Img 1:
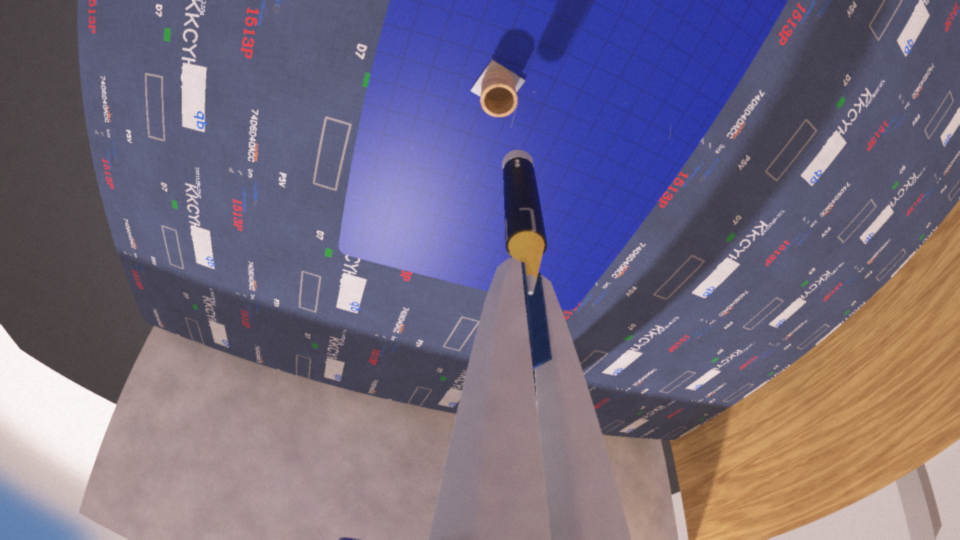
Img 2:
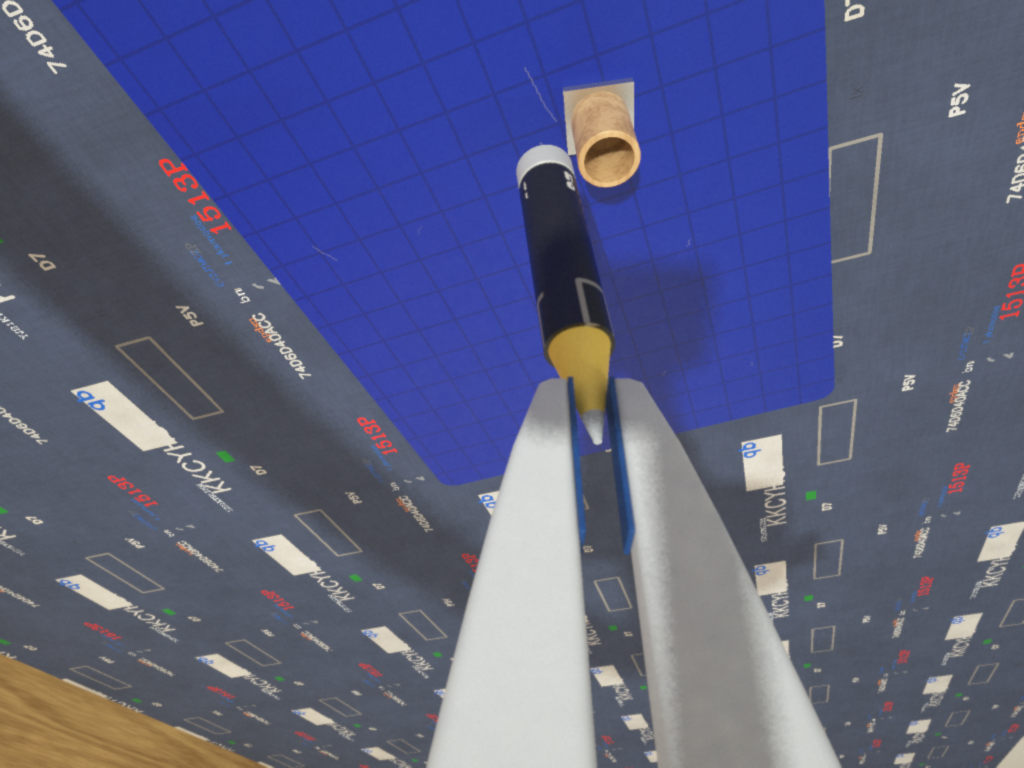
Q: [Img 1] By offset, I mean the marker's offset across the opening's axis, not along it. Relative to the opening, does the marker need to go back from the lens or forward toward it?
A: Forward toward the lens, 27.0 mm.
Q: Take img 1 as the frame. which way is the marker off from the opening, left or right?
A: right
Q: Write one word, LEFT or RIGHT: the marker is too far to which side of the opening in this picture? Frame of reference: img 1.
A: RIGHT
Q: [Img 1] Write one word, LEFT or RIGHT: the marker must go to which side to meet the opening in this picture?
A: LEFT
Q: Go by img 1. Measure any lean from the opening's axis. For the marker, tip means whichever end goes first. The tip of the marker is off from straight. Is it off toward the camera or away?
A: away
